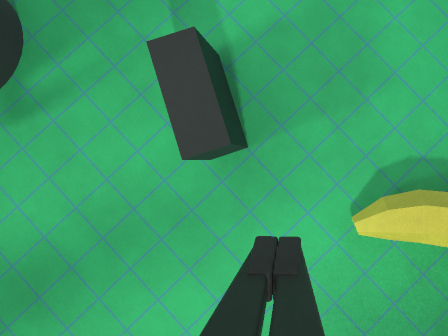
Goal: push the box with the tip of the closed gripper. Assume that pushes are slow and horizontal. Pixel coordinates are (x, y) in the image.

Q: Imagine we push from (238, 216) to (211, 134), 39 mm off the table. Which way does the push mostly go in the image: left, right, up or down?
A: up

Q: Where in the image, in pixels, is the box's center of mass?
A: (203, 100)

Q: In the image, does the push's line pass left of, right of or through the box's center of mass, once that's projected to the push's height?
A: Through it

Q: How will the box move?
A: It slides along with almost no turn.
